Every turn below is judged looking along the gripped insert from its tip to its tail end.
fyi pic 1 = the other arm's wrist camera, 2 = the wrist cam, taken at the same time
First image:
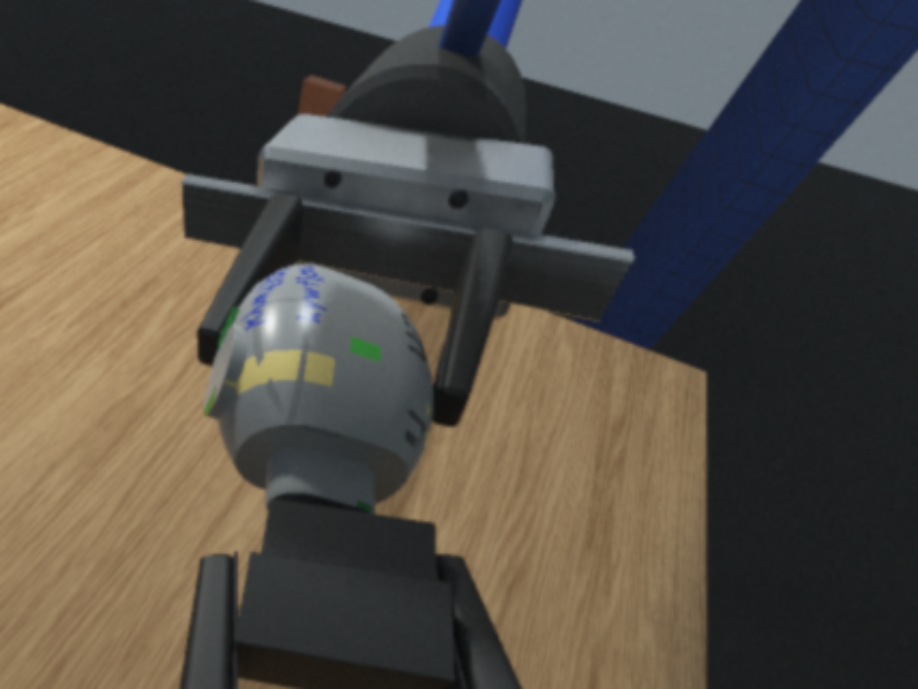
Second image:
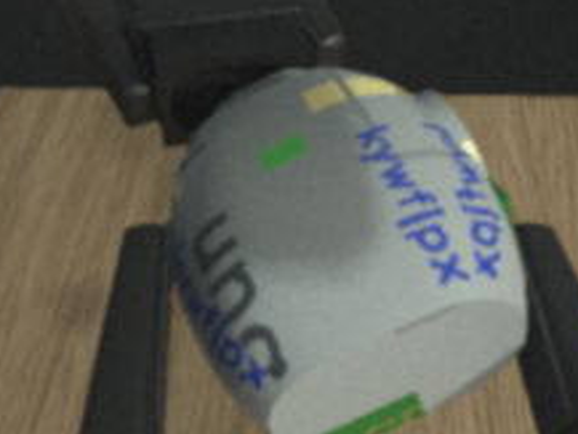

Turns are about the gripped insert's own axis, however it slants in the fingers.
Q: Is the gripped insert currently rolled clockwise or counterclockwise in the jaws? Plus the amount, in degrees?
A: 22° clockwise
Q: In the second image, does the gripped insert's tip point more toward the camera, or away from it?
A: Away
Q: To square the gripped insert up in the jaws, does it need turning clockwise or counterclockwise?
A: Counterclockwise
